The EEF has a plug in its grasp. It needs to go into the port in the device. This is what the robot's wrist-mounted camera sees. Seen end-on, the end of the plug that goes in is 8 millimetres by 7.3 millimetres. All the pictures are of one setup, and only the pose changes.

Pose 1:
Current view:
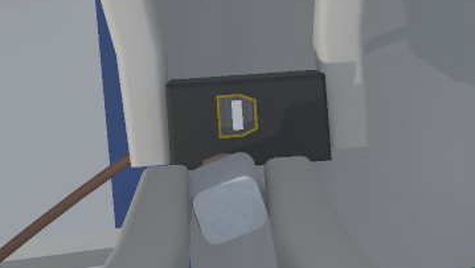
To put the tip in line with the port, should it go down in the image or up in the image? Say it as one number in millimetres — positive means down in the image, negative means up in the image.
-12.1
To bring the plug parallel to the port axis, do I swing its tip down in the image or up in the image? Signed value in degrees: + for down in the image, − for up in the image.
0.1
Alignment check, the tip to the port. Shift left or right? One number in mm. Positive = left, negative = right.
-2.7

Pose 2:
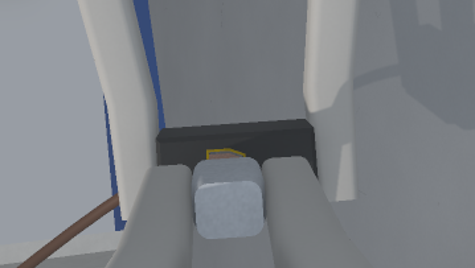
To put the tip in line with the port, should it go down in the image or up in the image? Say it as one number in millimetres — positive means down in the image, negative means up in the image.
0.0
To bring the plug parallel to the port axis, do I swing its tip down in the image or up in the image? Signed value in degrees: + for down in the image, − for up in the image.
0.0
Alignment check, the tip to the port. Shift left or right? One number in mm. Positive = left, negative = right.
0.0

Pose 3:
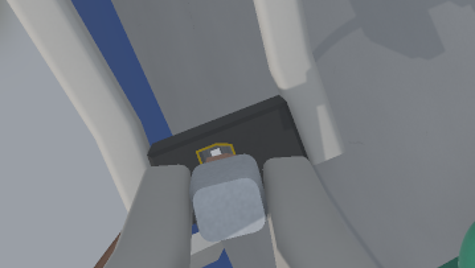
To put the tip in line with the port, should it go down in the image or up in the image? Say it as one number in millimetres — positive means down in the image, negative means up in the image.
0.5
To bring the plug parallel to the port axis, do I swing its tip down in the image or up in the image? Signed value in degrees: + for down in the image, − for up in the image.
-0.4
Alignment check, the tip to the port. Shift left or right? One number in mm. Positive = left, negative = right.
1.4

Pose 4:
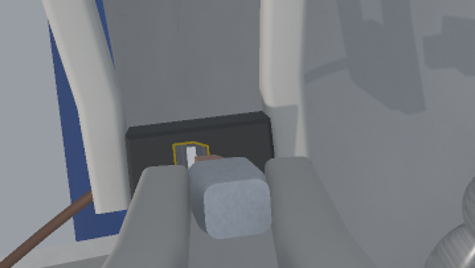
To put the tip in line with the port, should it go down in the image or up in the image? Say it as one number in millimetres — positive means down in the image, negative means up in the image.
0.1
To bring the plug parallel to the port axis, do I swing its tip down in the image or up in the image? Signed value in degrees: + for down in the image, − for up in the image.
-0.5
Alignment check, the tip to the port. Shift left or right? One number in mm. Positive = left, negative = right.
3.9

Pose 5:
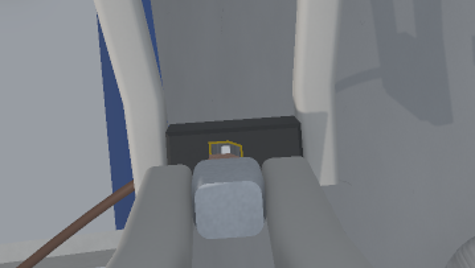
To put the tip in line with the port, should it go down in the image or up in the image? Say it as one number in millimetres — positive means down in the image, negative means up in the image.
2.4
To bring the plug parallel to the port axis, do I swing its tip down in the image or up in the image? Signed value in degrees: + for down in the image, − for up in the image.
0.0
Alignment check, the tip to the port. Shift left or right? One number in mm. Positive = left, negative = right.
-0.1
